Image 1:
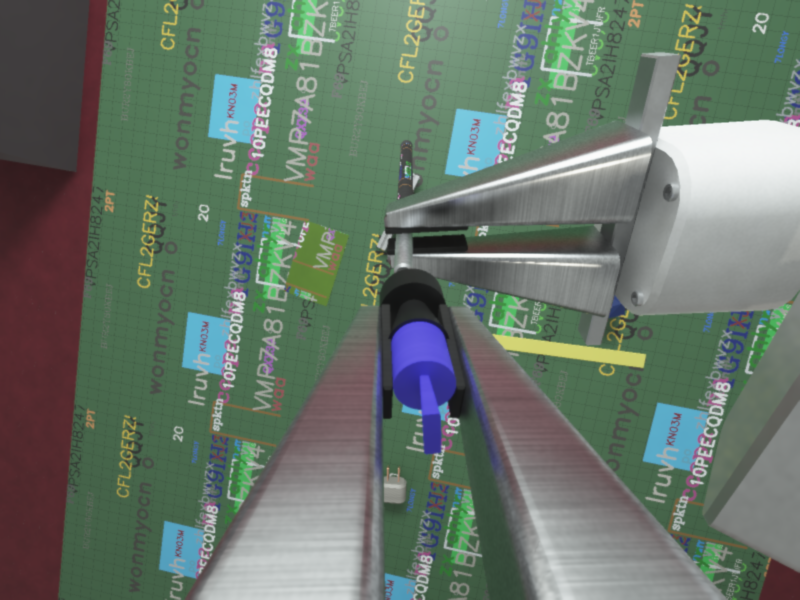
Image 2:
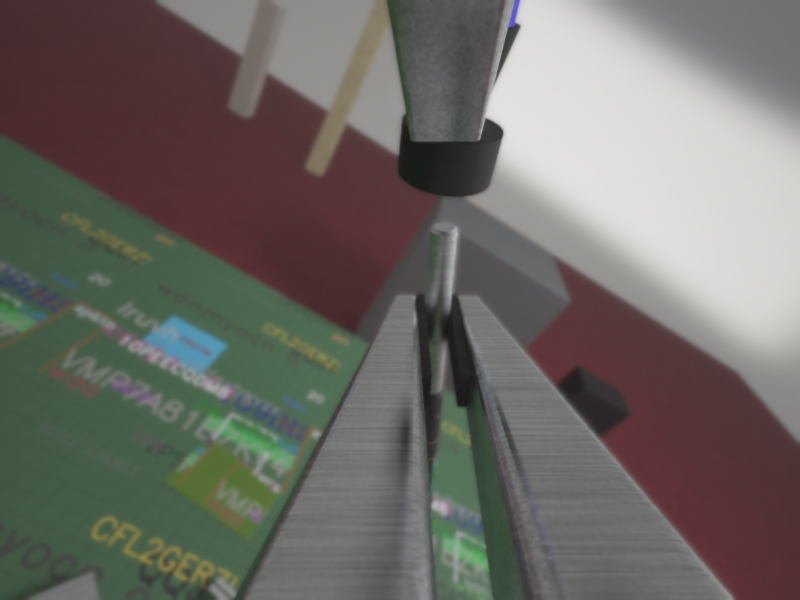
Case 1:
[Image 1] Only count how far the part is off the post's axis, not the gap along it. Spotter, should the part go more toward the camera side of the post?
Yes
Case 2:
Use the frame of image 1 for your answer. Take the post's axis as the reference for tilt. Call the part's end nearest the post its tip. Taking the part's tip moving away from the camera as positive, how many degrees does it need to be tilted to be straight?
-6°
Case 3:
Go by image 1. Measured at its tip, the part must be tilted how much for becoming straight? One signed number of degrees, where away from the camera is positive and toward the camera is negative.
-6°
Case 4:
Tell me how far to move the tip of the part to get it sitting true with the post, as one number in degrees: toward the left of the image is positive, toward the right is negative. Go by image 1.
-4°
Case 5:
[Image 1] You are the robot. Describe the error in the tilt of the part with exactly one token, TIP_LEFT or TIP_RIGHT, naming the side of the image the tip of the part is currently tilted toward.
TIP_LEFT
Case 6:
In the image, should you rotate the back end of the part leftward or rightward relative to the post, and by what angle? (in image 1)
Leftward, 4°
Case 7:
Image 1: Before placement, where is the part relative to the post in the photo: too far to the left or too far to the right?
It's too far to the right.
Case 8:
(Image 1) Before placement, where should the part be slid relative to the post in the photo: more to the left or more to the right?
It should be slid more to the left.
